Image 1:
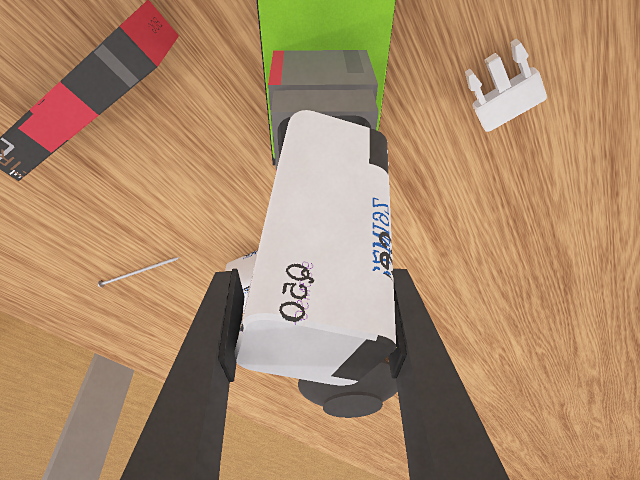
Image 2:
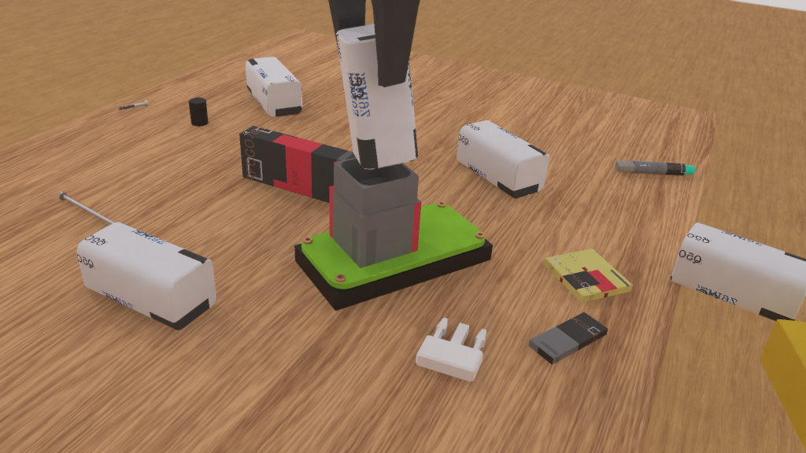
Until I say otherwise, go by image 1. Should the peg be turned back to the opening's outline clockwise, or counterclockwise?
counterclockwise

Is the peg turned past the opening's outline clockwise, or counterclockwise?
clockwise

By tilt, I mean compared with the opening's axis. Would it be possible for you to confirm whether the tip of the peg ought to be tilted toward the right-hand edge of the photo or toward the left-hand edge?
It ought to be tilted toward the left-hand edge.

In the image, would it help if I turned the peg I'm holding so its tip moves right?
No

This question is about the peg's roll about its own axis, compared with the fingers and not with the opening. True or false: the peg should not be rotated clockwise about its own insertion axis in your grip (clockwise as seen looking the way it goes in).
True

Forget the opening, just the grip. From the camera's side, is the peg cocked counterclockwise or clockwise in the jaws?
clockwise

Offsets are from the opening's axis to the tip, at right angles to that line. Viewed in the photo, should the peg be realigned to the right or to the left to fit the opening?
Left

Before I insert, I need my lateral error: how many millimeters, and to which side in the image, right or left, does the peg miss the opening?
1.9 mm, right

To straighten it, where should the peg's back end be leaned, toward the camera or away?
It should be leaned toward the camera.

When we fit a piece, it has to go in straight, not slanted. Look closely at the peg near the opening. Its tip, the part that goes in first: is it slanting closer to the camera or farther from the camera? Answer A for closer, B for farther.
A

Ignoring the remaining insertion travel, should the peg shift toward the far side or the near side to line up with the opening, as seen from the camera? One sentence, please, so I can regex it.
It should shift toward the far side.
